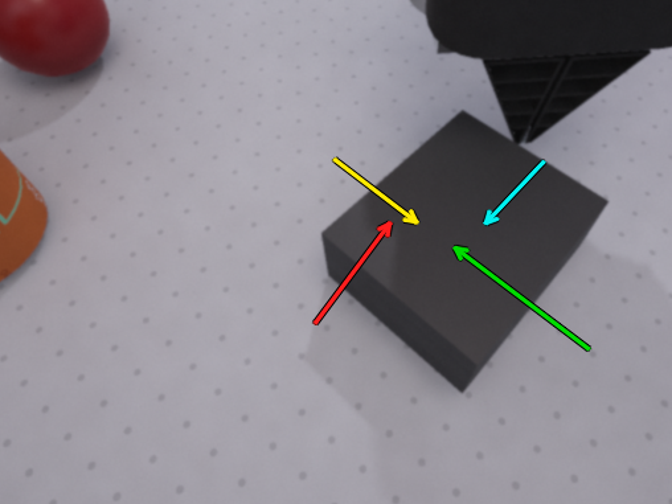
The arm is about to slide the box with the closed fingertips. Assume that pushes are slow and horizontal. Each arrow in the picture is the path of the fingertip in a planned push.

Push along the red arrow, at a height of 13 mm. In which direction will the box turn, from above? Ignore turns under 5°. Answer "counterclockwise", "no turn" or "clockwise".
clockwise
